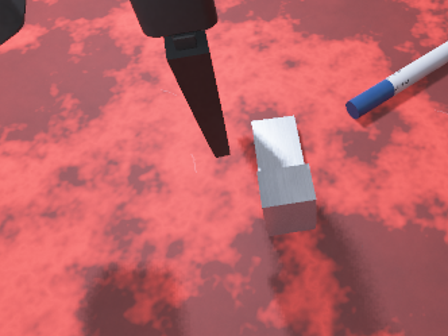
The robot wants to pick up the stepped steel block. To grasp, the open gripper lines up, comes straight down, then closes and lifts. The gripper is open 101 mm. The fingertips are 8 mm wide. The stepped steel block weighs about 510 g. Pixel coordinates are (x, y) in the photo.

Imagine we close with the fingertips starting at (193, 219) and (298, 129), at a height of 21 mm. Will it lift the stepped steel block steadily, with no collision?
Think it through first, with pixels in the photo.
Way in: clear.
Between the pads: nothing. They close 9 mm short of it.
Answer: No.
